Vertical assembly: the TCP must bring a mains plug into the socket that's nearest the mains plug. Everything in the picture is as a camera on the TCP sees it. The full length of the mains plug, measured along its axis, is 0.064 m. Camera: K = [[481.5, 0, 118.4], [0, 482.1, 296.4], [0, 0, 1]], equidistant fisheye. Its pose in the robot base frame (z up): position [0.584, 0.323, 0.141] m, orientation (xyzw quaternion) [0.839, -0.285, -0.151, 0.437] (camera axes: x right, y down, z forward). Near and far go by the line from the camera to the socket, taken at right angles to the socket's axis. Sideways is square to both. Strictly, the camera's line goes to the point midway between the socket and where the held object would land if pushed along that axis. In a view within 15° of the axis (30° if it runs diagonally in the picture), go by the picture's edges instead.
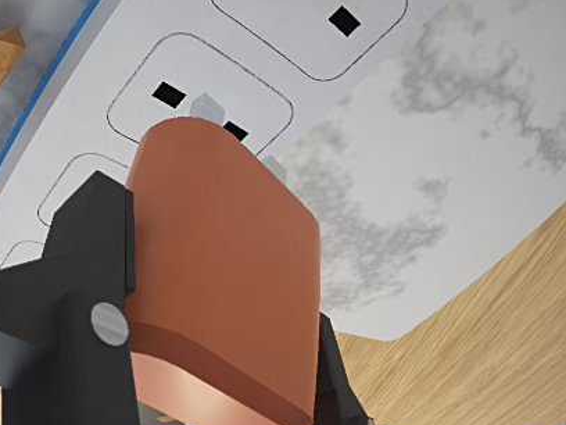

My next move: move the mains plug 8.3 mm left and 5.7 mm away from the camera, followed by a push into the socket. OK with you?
Not yet. Tilt the mains plug's back end 14.5° right, pivoting on its tip. Roll it 7.0° counterclockwise, as seen from its back end. Then make that move, and slide it straight in.

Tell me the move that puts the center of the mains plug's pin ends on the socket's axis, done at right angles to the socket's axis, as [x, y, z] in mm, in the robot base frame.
[-9.6, -2.9, 0.0]

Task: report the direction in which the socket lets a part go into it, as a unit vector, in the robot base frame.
[0.00, 0.00, -1.00]

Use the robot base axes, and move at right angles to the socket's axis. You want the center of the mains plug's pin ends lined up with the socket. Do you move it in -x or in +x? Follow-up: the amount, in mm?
9.6 mm -x

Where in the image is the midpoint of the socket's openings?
(202, 114)

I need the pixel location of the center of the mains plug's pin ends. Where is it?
(242, 135)

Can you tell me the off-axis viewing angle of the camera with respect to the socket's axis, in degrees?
34.4

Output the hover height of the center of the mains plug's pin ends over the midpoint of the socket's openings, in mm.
20.5

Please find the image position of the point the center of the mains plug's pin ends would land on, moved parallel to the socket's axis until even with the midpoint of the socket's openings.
(227, 90)
